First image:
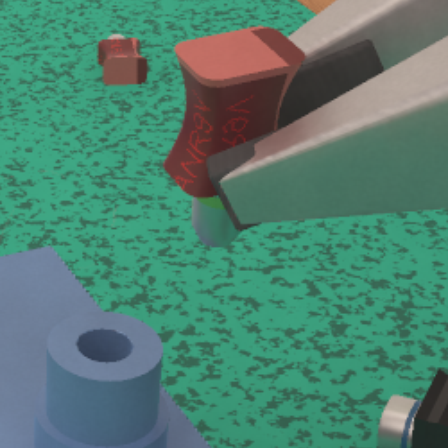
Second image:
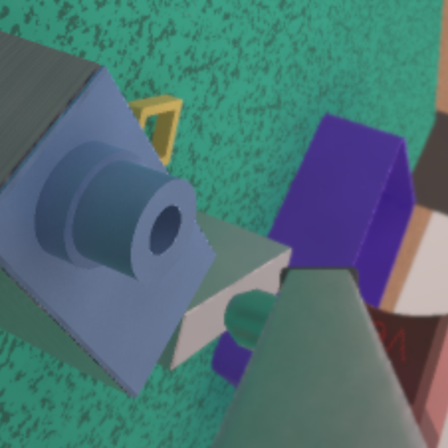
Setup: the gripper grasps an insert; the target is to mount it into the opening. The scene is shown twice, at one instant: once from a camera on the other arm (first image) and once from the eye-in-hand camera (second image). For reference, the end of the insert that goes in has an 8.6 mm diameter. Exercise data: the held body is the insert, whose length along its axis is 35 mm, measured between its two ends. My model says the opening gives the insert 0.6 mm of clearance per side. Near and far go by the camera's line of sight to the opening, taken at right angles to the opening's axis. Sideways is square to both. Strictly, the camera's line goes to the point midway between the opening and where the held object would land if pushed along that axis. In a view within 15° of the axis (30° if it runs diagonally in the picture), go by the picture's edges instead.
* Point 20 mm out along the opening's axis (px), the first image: (109, 252)
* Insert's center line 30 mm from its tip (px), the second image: (407, 373)
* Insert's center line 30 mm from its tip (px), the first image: (235, 82)
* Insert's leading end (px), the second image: (233, 311)
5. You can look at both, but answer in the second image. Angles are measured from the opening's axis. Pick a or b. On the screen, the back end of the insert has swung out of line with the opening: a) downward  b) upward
b
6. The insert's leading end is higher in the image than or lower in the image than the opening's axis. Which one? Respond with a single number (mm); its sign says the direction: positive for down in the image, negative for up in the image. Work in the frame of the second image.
8.3
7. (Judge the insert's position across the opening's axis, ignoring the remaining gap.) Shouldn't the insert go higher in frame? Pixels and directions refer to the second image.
Yes
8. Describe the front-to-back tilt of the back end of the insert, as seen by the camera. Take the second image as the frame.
Leaning toward the camera
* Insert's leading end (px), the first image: (215, 237)
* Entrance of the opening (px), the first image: (104, 345)
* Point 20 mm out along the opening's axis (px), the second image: (250, 262)
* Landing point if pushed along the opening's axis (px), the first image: (202, 370)
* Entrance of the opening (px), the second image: (165, 230)
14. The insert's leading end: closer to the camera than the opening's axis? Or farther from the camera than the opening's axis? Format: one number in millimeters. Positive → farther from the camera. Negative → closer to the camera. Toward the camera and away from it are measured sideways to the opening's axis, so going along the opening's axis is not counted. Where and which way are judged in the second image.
-15.9
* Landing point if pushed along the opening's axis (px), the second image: (103, 256)
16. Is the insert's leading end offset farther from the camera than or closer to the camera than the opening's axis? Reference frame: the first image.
Closer
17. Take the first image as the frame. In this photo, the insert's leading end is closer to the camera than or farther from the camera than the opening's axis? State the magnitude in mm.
Closer, 4.6 mm
